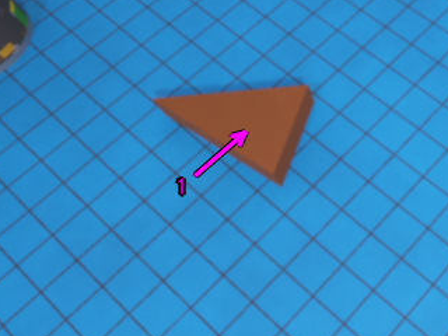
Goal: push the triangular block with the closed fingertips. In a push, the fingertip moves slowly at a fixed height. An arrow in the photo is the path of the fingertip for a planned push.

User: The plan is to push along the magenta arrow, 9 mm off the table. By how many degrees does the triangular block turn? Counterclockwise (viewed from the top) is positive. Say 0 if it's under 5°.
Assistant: 0
